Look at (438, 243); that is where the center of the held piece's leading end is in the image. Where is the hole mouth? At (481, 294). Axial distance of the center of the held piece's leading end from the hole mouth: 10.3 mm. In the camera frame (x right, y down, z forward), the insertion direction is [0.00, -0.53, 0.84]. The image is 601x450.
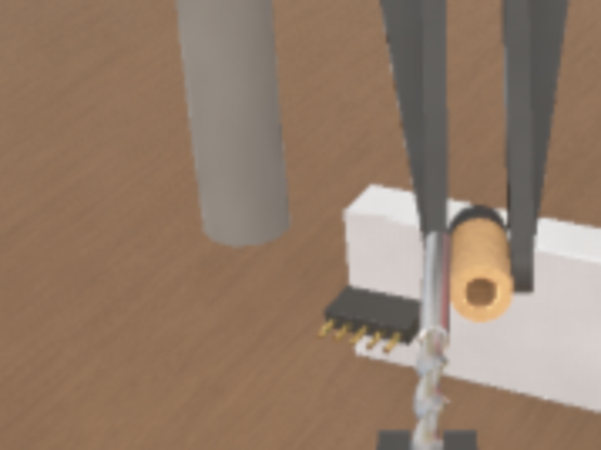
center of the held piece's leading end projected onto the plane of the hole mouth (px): (438, 215)
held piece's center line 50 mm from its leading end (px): (430, 417)
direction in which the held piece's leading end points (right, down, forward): [0.01, -0.53, 0.85]

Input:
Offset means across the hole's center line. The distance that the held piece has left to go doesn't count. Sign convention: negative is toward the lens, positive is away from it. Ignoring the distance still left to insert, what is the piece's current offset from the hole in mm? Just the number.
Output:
-13.9
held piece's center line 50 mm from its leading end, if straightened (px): (437, 418)

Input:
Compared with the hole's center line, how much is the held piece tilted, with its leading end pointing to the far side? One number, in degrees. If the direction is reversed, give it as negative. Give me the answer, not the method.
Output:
0.1
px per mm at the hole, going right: 6.2
